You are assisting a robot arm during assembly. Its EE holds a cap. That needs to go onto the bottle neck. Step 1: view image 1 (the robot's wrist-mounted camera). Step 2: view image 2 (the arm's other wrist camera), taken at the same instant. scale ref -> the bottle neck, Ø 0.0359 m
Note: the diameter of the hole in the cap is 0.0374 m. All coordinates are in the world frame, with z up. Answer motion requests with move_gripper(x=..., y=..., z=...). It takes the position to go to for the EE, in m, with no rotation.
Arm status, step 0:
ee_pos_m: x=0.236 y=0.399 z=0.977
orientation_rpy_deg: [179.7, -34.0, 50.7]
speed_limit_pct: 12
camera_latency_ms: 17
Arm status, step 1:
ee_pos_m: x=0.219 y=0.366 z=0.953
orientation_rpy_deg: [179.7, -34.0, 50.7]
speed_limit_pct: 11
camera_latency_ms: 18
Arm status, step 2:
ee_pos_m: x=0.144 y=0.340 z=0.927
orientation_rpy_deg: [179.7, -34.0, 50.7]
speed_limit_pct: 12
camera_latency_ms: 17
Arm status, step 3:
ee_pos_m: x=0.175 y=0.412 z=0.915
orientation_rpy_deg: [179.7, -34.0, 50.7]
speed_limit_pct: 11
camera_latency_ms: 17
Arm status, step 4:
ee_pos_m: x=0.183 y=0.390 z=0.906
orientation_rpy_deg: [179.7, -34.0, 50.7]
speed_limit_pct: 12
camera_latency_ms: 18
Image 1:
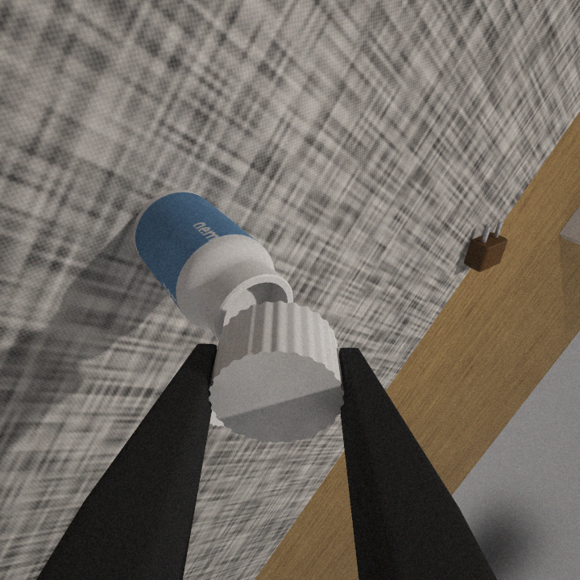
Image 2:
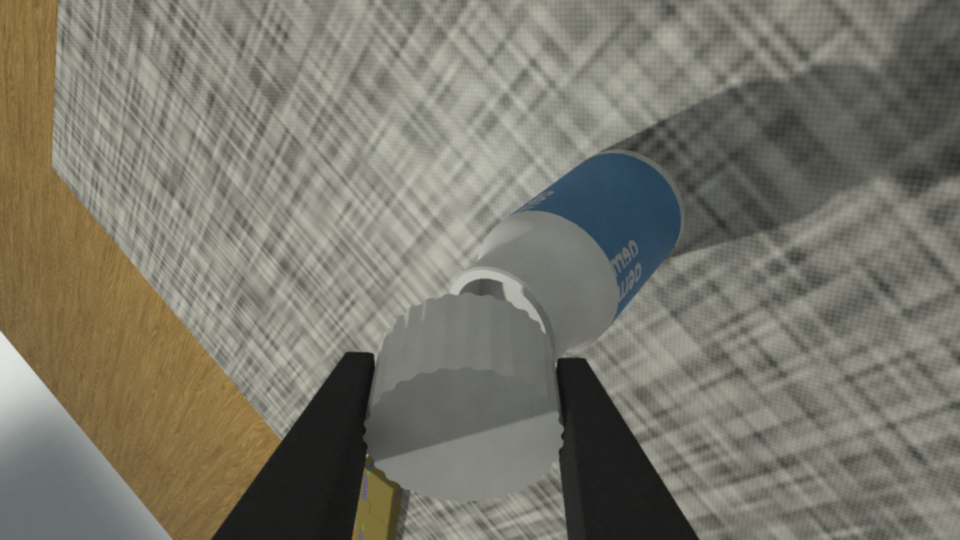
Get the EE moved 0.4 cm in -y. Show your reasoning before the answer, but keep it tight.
Now at x=0.183 y=0.390 z=0.906
Move by x=0.000 y=-0.004 z=0.000
x: 0.183 + 0.000 = 0.183
y: 0.390 - 0.004 = 0.386
z: 0.906 + 0.000 = 0.906
=> move_gripper(x=0.183, y=0.386, z=0.906)

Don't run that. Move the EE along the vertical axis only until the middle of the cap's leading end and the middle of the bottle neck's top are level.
move_gripper(x=0.183, y=0.390, z=0.887)

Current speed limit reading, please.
12%
